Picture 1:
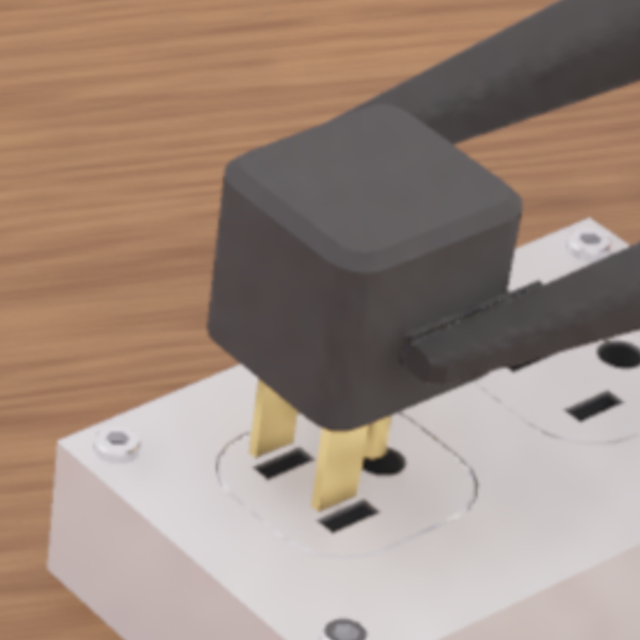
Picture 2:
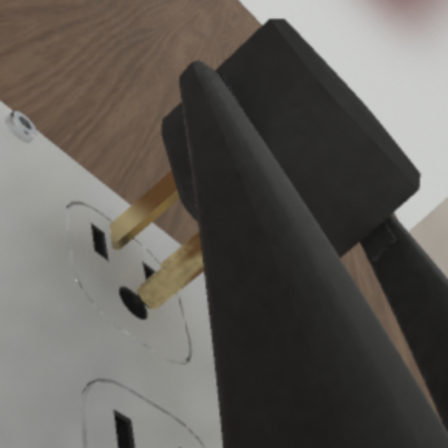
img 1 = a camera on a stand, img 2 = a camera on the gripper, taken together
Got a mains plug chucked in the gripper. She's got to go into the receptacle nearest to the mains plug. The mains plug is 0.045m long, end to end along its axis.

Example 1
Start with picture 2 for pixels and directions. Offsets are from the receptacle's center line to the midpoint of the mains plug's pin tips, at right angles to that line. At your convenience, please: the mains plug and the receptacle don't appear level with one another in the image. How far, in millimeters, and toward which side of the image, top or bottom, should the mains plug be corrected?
Toward the top, 0.9 mm
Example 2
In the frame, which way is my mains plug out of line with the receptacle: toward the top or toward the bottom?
bottom
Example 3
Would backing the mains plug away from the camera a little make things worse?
Yes
